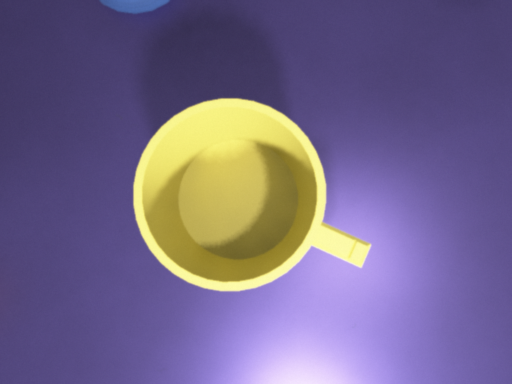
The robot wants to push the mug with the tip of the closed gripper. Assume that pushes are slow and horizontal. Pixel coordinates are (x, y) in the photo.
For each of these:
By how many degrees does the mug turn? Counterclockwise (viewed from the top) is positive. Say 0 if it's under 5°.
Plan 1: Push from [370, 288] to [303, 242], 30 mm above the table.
0
